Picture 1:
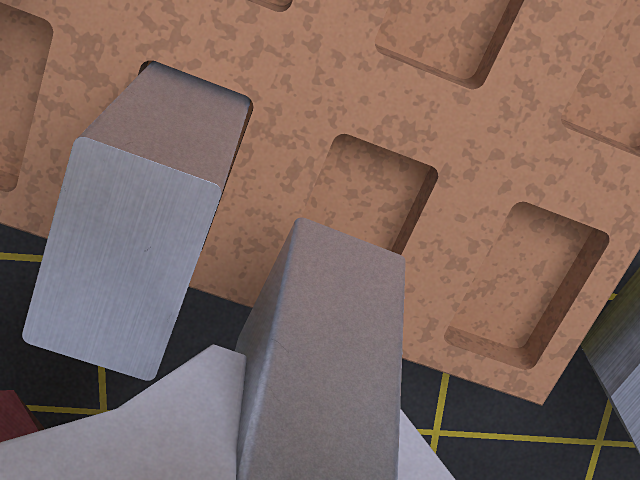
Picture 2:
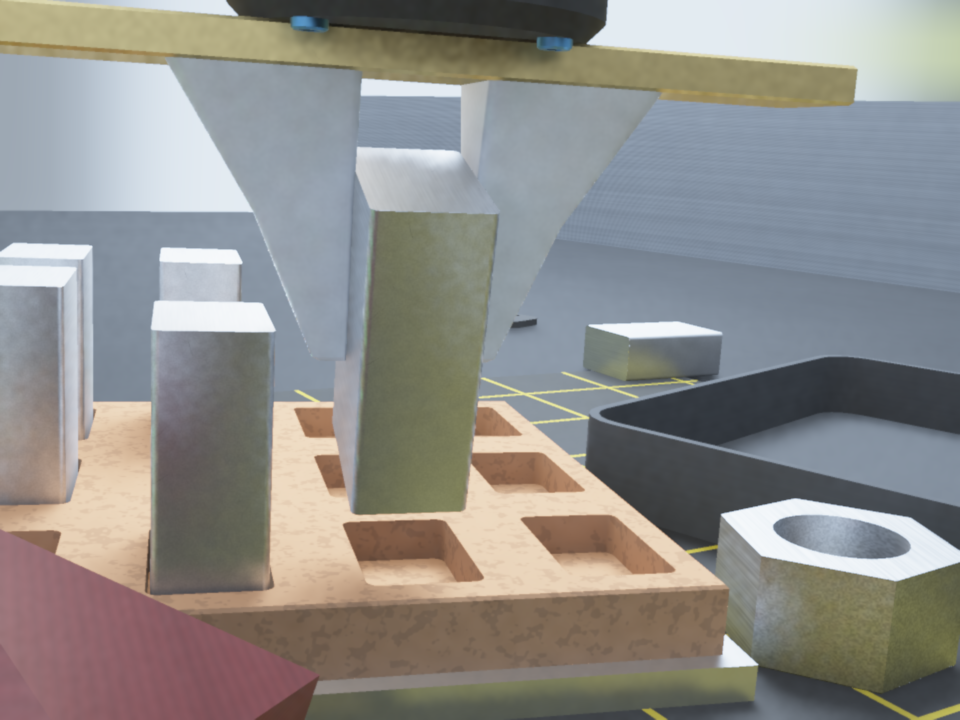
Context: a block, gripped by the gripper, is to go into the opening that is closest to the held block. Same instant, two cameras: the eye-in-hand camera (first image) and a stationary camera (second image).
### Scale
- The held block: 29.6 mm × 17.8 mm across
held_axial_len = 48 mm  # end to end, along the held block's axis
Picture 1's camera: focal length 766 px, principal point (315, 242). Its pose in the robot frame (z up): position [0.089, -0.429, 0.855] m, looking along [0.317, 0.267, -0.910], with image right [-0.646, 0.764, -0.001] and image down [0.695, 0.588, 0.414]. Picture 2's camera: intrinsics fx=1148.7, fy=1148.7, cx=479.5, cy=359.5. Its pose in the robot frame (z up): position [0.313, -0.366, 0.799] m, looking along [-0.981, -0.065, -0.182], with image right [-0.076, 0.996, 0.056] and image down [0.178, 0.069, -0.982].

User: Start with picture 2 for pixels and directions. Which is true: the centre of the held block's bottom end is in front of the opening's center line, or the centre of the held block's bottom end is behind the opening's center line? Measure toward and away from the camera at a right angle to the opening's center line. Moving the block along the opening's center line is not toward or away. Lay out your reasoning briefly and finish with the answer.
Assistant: Picture 2: leading end at (395, 462), opening at (409, 549)
Picture 1: leading end at (316, 302), opening at (355, 229)
Let g be the gap along the axis, d the offset away from picture 2's camera, and s the offset to the right in picture 2
s ≈ -3.0 mm
In picture 2 it looks 13.8 mm out along the axis: 0.94 g + 0.34 d = 13.8
In picture 1 it looks 10.9 mm out along the axis: 0.4 g - 0.7 d + 0.59 s = 10.9
Solving: g = 17.6 mm, d = -8.0 mm
=> in front

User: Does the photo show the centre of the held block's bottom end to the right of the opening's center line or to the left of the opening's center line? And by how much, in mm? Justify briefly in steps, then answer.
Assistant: Leading end at (395, 462), opening at (409, 549)
Gap along the axis ≈ 17.6 mm
Pushed straight in, it lands at (391, 565)
Its miss has a component of 17.6 px to the left
Scale that way ≈ 5.95 px/mm
Offset = 17.6 / 5.95 = 3.0 mm
=> left, 3.0 mm

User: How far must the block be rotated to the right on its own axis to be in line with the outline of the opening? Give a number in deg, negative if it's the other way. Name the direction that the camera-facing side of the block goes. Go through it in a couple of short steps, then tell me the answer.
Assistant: Across its leading end, its midline runs from (340, 463) to (449, 461)
Matched to the opening, that would run from (340, 464) to (449, 460)
So it's rolled about 1° to the left
=> 1

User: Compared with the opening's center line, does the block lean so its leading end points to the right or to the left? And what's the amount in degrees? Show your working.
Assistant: Leading end at (395, 462)
30 mm back along its center line: (409, 291)
If it were straight, that would be at (403, 278)
The difference has a component of 6.6 px to the right
At about 6.51 px/mm, that's 6.6 / 6.51 = 1.0 mm
Its back end leans asin(1.0 / 30) = 2° that way, so its leading end points to the left
=> left, 2 degrees

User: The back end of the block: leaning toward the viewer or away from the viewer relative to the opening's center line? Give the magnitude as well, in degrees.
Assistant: toward, 15 degrees

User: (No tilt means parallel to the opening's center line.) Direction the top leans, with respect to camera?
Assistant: Toward the camera.

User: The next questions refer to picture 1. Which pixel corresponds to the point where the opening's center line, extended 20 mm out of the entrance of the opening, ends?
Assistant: (361, 281)

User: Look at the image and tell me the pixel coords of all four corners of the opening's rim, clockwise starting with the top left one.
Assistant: (337, 130), (442, 170), (371, 317), (273, 284)

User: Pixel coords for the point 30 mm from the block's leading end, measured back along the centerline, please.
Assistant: (290, 460)

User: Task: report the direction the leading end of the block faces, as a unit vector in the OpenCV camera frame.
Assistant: [0.11, -0.62, 0.78]

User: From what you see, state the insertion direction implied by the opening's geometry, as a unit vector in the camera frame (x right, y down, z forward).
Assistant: [0.00, -0.41, 0.91]

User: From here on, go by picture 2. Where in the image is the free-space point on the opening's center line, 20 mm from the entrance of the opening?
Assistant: (414, 436)

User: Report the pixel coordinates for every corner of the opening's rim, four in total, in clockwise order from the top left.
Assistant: (340, 521), (444, 518), (487, 581), (367, 586)

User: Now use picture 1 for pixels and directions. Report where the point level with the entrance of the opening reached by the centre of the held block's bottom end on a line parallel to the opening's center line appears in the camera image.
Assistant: (316, 254)

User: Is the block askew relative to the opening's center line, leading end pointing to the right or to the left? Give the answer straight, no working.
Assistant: right
